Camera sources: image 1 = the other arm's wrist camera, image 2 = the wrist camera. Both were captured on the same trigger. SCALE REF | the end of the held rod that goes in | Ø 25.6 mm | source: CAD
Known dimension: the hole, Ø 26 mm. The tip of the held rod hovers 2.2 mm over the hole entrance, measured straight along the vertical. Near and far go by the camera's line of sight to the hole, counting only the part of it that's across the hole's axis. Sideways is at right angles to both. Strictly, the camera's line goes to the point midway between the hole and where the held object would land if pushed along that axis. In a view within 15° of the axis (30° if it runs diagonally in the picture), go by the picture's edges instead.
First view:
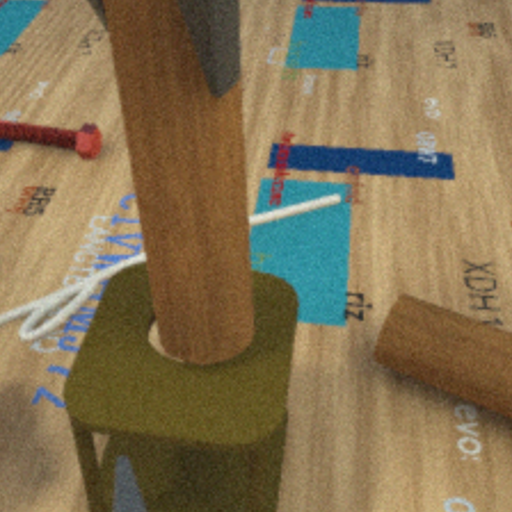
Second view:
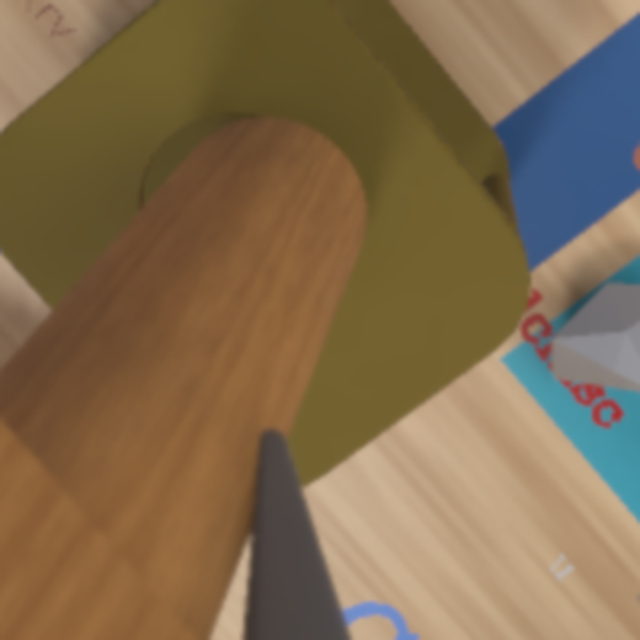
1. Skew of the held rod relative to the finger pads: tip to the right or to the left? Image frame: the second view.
right
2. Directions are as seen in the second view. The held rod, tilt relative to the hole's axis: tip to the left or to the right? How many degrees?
4 degrees right
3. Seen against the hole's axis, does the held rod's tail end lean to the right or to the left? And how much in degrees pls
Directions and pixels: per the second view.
4 degrees left
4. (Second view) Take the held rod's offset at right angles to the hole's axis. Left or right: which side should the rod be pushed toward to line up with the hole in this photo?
left
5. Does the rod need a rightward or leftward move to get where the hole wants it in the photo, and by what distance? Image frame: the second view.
Leftward, 4.2 mm
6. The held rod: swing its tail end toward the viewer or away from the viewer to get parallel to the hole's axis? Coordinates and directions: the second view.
toward
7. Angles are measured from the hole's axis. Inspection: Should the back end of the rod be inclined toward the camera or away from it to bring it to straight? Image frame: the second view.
The back end should be inclined 3° toward the camera.
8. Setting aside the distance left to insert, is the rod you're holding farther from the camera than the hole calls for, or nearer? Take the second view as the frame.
Nearer
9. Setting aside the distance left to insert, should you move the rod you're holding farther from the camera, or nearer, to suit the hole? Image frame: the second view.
Farther
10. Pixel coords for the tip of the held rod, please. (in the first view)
[206, 331]
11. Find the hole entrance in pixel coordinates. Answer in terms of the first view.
[194, 328]
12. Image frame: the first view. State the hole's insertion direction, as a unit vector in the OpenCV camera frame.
[0.05, 0.73, 0.68]
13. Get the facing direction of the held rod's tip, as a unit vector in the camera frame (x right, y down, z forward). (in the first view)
[0.11, 0.76, 0.64]
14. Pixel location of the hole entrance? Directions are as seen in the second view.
[236, 207]
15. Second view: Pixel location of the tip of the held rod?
[269, 211]
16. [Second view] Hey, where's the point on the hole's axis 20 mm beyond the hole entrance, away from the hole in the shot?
[215, 254]
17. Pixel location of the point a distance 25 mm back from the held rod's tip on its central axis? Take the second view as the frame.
[230, 277]
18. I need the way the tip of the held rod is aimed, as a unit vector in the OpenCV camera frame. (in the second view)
[0.11, -0.27, 0.96]
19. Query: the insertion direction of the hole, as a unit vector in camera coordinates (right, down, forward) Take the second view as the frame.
[0.03, -0.25, 0.97]
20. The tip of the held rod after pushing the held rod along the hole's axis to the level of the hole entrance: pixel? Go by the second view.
[271, 207]
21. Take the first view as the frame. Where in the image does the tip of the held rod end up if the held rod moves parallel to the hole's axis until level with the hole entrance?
[206, 336]
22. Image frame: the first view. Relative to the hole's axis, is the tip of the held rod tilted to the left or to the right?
right
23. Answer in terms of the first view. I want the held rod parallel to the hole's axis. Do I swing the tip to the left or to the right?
left
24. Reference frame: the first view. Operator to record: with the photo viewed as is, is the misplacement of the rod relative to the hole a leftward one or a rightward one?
Rightward
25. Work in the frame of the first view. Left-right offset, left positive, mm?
-3.1 mm
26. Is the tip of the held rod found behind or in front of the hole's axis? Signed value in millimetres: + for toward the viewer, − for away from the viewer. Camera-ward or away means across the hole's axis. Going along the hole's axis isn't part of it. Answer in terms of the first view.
3.5
